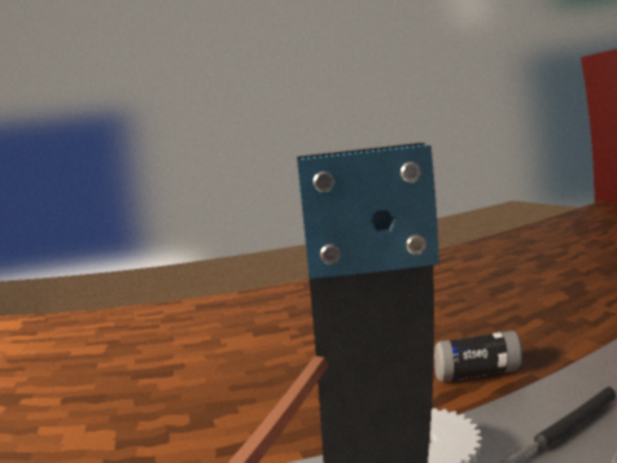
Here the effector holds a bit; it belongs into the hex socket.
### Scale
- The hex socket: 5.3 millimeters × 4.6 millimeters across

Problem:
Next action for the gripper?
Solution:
Swing the bit's rear end 19° right, pivoting on its tip. Turn it 4° counterclockwise, as seen from its rear end. Shift the bit 20 mm right and 30 mm closer to the camera. Then slide it straight in.
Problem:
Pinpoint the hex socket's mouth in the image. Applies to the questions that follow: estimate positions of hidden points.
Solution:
(382, 220)
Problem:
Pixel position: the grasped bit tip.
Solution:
(319, 363)
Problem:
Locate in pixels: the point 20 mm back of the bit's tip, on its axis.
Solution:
(284, 411)
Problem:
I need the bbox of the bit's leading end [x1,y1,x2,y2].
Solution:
[310, 355, 328, 371]
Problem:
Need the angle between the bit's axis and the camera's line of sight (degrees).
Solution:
37
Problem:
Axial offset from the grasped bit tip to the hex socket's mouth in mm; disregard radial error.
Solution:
Unclear when looking along the axis: probably 2 to 13 mm. A look from the side would help.
